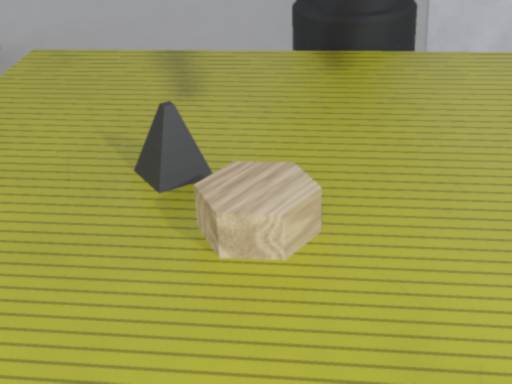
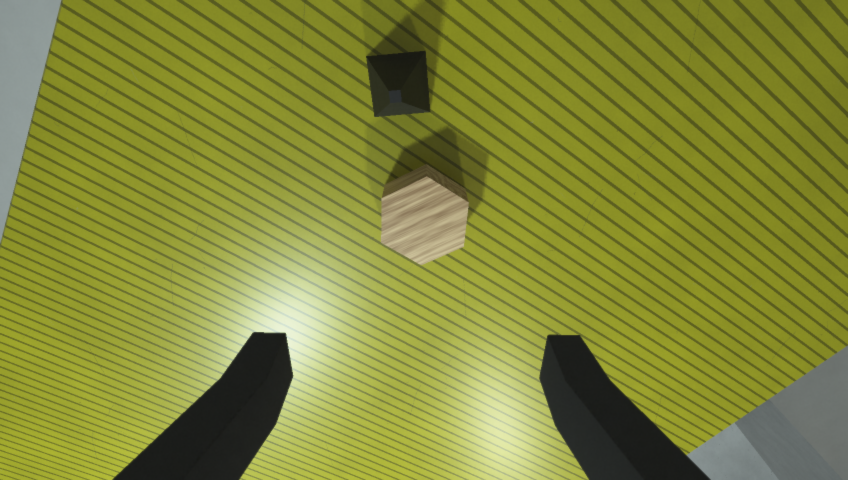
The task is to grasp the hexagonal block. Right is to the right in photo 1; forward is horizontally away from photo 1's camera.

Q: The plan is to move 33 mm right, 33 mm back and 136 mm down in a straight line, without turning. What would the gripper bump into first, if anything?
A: The table
